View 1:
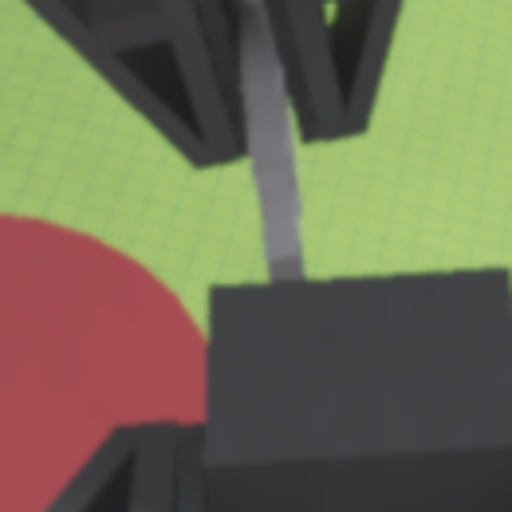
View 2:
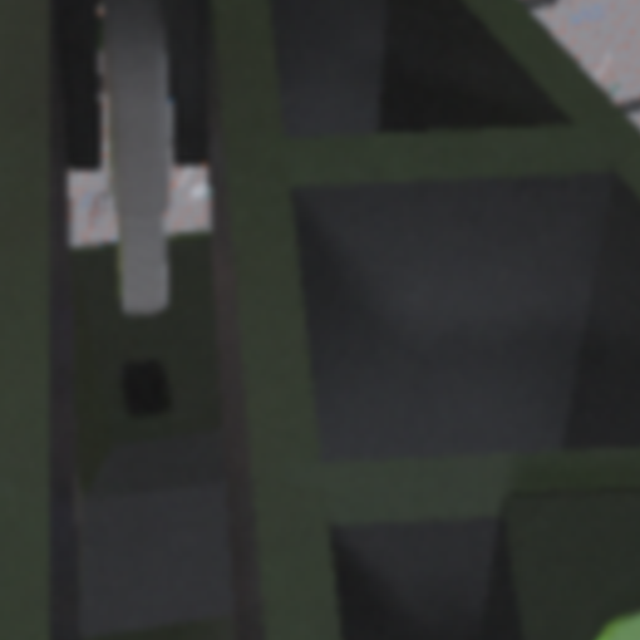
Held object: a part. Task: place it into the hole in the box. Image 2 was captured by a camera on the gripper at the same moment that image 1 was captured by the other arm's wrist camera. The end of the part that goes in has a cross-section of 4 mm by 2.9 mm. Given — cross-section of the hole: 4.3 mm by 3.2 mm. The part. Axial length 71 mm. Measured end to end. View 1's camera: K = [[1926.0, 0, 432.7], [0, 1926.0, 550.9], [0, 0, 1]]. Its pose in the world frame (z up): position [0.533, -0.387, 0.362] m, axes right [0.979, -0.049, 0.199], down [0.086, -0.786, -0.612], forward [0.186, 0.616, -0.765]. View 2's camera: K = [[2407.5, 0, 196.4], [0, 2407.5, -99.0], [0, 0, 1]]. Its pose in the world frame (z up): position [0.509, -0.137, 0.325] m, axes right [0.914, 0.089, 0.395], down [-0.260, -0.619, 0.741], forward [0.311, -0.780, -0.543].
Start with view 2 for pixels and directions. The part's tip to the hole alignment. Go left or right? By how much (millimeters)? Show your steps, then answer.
Tip at (143, 287), hole at (145, 388)
Gap along the axis ≈ 8.8 mm
Pushed straight in, it lands at (139, 362)
Its miss has a component of 7.6 px left
Scale that way ≈ 14.76 px/mm
Offset = 7.6 / 14.76 = 0.5 mm
=> Right, 0.5 mm

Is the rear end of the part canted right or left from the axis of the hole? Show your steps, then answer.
Tip at (143, 287)
20 mm back along its center line: (135, 91)
If it were straight, that would be at (153, 93)
The difference has a component of 18.6 px left
At about 16.82 px/mm, that's 18.6 / 16.82 = 1.1 mm
Its rear end leans asin(1.1 / 20) = 3° that way, so its tip points right
=> Left

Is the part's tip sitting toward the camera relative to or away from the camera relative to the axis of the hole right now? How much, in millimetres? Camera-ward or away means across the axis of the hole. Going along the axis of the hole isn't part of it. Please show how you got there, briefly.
View 2: tip at (143, 287), hole at (145, 388)
View 1: tip at (286, 277), hole at (287, 327)
Let g be the gap along the axis, d the offset away from view 2's camera, and s the offset to the right in view 2
s ≈ -0.5 mm
In view 2 it looks 6.4 mm out along the axis: 0.54 g + 0.84 d = 6.4
In view 1 it looks 4.0 mm out along the axis: 0.63 g - 0.74 d + 0.22 s = 4.0
Solving: g = 8.8 mm, d = 2.0 mm
=> Away, 2.0 mm
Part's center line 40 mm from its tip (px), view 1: (257, 20)
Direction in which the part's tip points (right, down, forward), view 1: [0.12, 0.70, -0.70]
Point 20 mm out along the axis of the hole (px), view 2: (155, 209)
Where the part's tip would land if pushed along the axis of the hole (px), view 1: (288, 348)
